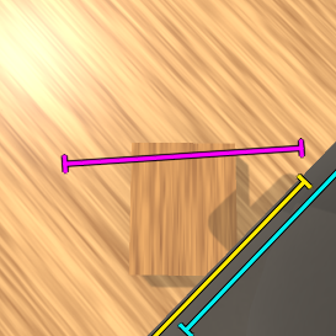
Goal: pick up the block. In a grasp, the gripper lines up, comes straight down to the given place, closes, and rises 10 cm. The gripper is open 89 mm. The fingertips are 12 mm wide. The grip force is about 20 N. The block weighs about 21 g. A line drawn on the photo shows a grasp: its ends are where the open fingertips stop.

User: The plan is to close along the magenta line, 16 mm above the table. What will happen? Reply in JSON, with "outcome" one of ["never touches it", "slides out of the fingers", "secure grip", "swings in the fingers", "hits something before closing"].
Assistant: {"outcome": "secure grip"}
